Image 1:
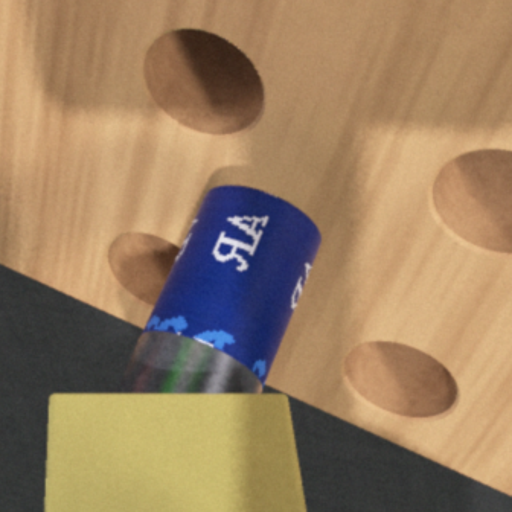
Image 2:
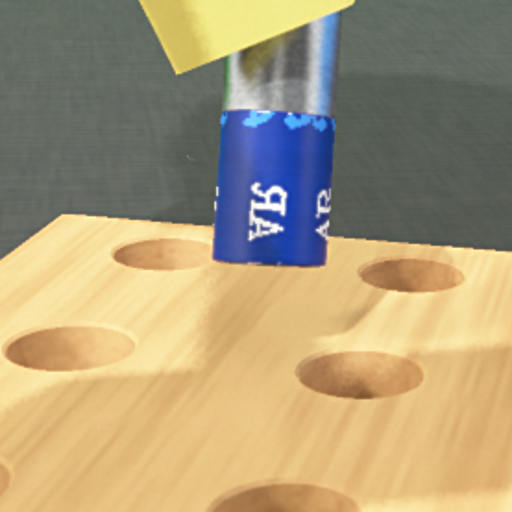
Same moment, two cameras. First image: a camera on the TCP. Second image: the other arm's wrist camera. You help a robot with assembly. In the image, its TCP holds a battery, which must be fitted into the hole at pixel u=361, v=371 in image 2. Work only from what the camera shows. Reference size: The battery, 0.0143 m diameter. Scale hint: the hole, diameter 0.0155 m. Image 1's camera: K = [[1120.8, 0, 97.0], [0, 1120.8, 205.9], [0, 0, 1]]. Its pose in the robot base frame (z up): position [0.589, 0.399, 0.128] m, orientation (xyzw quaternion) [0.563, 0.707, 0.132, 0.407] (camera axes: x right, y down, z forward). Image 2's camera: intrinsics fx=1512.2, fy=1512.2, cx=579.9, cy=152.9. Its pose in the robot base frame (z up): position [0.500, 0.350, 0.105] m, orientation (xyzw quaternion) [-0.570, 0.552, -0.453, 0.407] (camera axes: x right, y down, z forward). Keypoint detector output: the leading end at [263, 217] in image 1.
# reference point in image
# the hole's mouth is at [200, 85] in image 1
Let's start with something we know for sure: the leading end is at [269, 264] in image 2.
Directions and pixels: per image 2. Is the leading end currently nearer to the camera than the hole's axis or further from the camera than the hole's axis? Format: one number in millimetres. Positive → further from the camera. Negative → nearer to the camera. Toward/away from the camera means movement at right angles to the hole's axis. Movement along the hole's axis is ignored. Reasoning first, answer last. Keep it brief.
Image 2: leading end at [269, 264], hole at [361, 371]
Image 1: leading end at [263, 217], hole at [200, 85]
Let g be the gap along the axis, d the offset away from image 2's camera, and s the offset to the right in image 2
s ≈ -11.8 mm
In image 2 it looks 13.2 mm out along the axis: 0.92 g + 0.4 d + 0.01 s = 13.2
In image 1 it looks 14.2 mm across the axis (right is positive): 0.45 d - 0.89 s = 14.2
Solving: g = 10.9 mm, d = 8.2 mm
So: 8.2
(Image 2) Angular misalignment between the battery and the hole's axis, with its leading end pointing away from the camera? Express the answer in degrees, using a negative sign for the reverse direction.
-18
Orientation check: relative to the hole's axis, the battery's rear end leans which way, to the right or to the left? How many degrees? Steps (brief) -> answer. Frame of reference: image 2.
Leading end at [269, 264]
20 mm back along its center line: [279, 107]
If it were straight, that would be at [271, 111]
The difference has a component of 6.4 px to the right
At about 8.13 px/mm, that's 6.4 / 8.13 = 0.8 mm
Its rear end leans asin(0.8 / 20) = 2° that way, so its leading end points to the left
So: Right, 2°
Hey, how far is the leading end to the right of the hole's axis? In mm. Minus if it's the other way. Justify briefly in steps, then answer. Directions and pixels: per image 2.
Leading end at [269, 264], hole at [361, 371]
Gap along the axis ≈ 11.1 mm
Pushed straight in, it lands at [267, 346]
Its miss has a component of 94.5 px to the left
Scale that way ≈ 8.0 px/mm
Offset = 94.5 / 8.0 = 11.8 mm
So: -11.8
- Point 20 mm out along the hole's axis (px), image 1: [133, 191]
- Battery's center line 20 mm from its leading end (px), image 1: [197, 371]
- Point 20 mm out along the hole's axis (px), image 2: [366, 219]
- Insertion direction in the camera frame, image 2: [-0.07, 0.96, 0.26]
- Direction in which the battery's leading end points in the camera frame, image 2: [-0.05, 1.00, -0.05]
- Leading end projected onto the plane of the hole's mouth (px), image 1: [293, 158]
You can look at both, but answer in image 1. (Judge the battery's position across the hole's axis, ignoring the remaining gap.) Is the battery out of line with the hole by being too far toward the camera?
No
